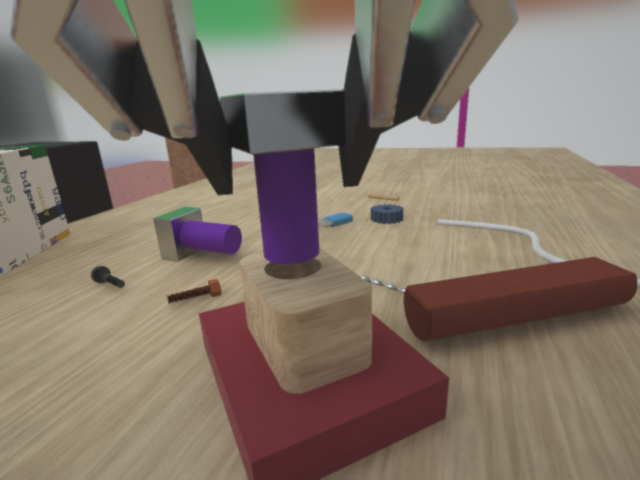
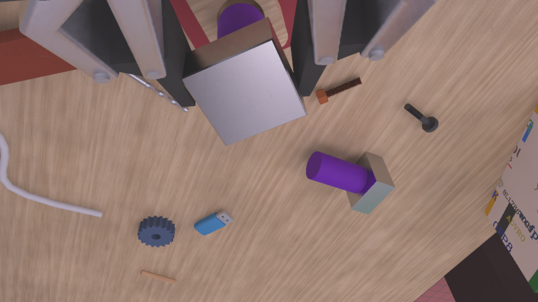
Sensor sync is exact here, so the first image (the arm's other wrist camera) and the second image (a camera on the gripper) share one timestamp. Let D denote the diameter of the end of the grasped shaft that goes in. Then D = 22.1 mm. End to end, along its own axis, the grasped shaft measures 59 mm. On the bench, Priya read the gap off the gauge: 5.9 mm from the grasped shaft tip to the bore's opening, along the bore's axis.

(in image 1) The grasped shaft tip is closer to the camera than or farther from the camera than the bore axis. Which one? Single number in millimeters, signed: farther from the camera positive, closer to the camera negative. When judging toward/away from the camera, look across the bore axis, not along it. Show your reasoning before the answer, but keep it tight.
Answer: Image 1: tip at (291, 252), bore at (292, 266)
Image 2: tip at (241, 26), bore at (241, 20)
Let g be the gap along the axis, d the offset away from image 1's camera, and s the offset to the right in image 1
s ≈ 0.0 mm
In image 1 it looks 5.5 mm out along the axis: 0.91 g + 0.41 d = 5.5
In image 2 it looks 2.6 mm out along the axis: 0.4 g + 0.92 d + 0.03 s = 2.6
Solving: g = 5.9 mm, d = 0.2 mm
=> 0.2
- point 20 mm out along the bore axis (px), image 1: (289, 218)
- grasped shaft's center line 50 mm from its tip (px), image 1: (281, 120)
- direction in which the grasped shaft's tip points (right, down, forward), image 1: [0.05, 0.94, 0.35]
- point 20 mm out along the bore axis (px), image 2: (242, 39)
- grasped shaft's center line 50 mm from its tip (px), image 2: (245, 84)
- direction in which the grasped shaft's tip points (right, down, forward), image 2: [-0.08, -0.66, 0.75]
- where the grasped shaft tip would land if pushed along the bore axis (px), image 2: (241, 21)
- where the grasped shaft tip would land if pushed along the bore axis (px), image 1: (292, 266)
